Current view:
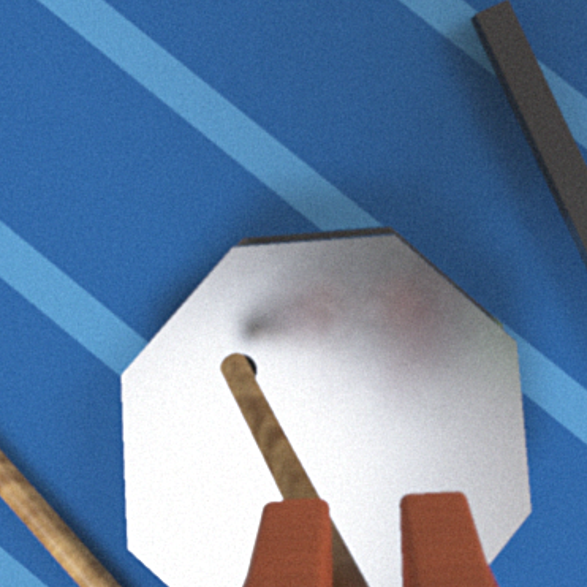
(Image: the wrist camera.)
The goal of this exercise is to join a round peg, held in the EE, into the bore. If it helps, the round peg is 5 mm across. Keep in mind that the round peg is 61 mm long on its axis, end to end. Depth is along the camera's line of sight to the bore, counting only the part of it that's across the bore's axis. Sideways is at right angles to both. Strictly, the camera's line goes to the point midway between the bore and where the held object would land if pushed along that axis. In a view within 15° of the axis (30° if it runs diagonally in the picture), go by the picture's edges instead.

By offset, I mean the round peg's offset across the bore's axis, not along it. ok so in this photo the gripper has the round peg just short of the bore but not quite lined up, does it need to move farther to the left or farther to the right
farther to the right

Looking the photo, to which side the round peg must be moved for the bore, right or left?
Right

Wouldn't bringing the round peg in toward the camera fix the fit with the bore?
No

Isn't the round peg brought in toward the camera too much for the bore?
Yes
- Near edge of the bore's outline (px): (248, 357)
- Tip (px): (232, 364)
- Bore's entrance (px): (241, 370)
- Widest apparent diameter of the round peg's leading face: 29 px
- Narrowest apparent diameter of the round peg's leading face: 21 px

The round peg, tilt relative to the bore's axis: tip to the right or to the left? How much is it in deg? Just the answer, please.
Left, 34 deg

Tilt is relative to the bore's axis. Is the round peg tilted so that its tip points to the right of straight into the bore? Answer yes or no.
no

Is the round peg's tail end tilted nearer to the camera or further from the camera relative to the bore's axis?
Further
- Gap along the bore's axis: 7 mm
